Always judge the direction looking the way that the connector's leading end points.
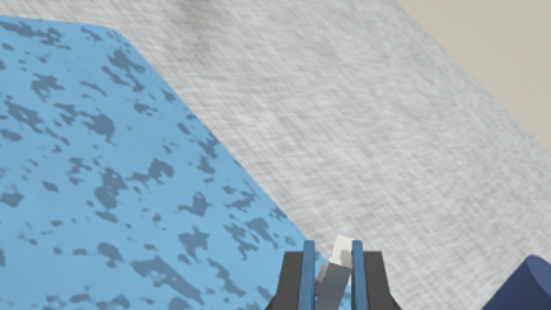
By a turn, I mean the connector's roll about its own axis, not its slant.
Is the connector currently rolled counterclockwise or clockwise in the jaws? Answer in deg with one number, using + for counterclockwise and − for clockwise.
-15.8
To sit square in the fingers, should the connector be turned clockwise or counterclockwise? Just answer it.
counterclockwise
